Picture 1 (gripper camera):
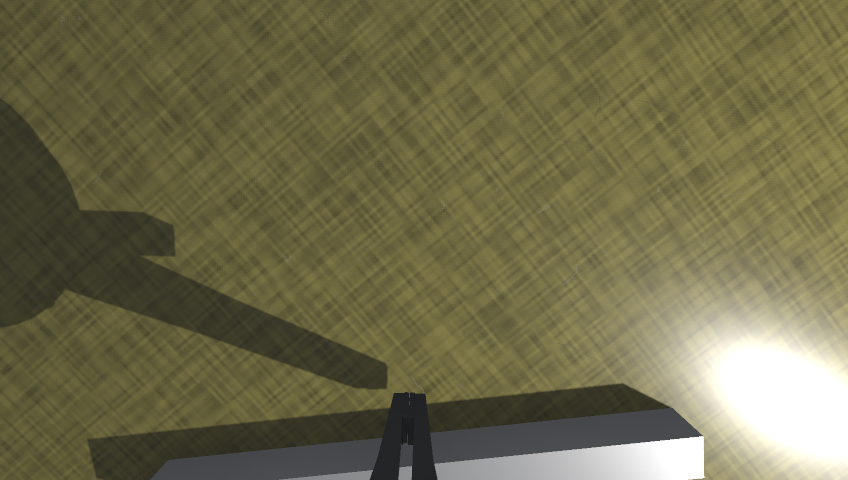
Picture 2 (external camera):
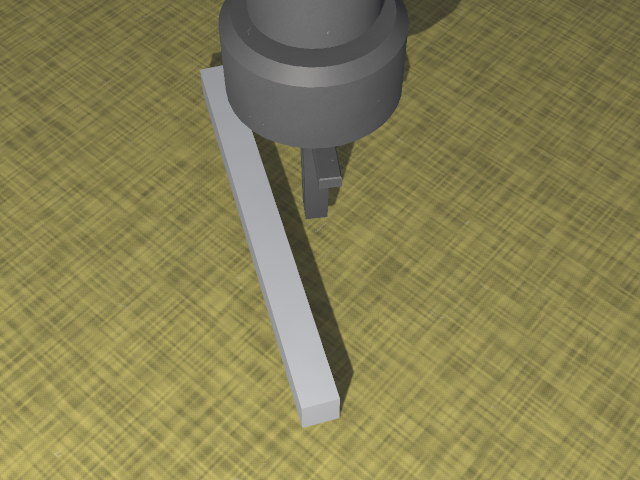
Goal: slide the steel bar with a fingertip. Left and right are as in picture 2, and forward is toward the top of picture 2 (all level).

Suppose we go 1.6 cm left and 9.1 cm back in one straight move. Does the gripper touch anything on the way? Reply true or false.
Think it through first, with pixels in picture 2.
Path of the gripper's tip: (315, 209) to (277, 380)
Height above the table: 1.0 cm to 1.0 cm
After 3.0 cm, a finger hits the steel bar at (294, 262).
Answer: true
